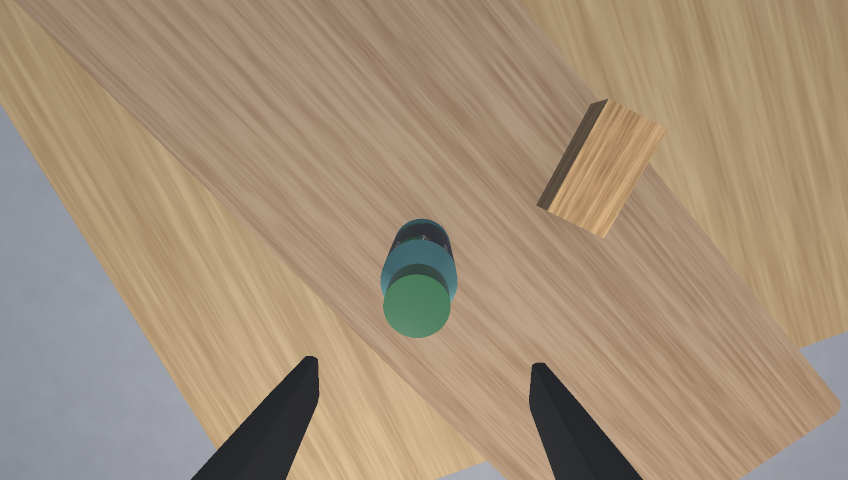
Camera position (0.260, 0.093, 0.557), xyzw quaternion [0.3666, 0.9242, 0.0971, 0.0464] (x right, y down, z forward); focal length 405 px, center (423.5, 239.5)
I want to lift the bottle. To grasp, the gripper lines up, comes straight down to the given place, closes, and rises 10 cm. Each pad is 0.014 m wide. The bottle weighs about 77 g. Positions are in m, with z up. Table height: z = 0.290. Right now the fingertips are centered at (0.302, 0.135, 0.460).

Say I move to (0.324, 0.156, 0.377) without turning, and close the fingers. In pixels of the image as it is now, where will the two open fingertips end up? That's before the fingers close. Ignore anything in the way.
(365, 340) and (481, 343)

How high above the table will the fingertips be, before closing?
0.087 m

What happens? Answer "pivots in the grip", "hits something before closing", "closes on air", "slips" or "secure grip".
closes on air

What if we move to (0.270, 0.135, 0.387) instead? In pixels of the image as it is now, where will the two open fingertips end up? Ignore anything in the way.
(415, 239) and (546, 242)

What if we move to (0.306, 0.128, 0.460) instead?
(287, 370) and (499, 376)

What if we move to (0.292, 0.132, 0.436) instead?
(352, 309) and (528, 314)

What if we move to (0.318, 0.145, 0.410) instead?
(342, 350) and (484, 354)

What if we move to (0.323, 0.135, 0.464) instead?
(260, 433) and (472, 440)

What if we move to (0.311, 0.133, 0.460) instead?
(287, 392) and (496, 398)

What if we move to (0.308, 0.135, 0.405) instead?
(344, 312) and (484, 316)

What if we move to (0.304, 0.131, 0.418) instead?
(335, 310) and (487, 314)
